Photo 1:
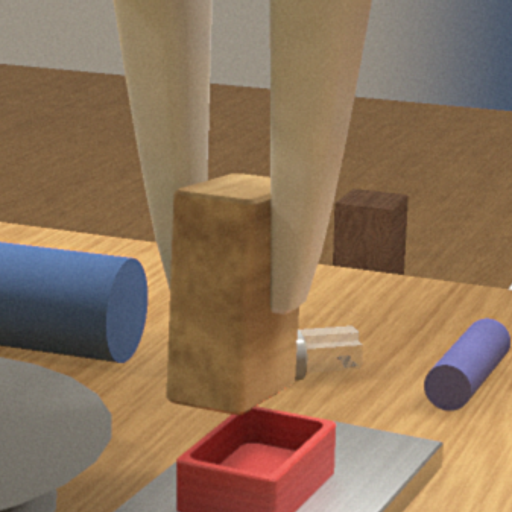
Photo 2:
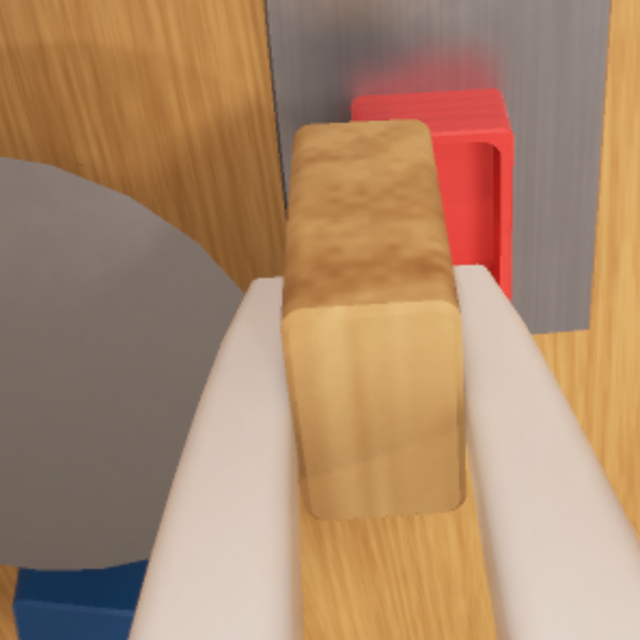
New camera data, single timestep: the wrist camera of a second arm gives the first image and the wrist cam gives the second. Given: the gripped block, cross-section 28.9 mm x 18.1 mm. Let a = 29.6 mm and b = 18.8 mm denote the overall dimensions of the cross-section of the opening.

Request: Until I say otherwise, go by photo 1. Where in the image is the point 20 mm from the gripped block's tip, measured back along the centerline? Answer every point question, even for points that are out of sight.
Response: [236, 300]
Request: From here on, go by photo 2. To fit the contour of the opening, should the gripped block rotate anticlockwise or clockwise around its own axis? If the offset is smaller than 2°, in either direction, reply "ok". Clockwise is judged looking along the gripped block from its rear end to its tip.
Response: ok
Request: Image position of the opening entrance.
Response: [436, 232]
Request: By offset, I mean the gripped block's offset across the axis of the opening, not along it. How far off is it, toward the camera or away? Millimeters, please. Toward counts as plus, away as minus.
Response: +8.3 mm
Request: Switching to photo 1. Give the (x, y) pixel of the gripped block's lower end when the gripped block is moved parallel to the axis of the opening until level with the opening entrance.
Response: [231, 418]
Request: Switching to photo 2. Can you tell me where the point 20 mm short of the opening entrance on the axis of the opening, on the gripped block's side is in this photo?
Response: [449, 322]
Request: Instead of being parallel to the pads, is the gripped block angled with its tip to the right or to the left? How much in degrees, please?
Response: 0°
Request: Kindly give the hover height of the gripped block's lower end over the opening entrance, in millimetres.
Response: 5.8
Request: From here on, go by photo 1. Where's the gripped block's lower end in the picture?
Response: [231, 393]
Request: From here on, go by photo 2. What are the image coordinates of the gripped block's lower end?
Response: [366, 215]
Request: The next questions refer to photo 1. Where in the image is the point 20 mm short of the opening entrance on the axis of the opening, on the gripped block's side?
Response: [259, 349]
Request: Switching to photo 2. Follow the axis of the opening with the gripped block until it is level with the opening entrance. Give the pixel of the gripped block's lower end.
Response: [364, 191]
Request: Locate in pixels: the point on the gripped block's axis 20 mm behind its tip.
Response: [370, 297]
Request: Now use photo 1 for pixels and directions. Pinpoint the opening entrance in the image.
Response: [258, 439]
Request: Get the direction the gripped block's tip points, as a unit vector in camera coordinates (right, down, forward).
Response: [-0.05, 0.95, 0.30]
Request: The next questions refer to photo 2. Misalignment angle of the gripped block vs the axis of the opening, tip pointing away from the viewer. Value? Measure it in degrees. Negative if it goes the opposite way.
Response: 6
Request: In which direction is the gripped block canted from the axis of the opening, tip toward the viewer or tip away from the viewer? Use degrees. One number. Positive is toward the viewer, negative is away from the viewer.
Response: -6
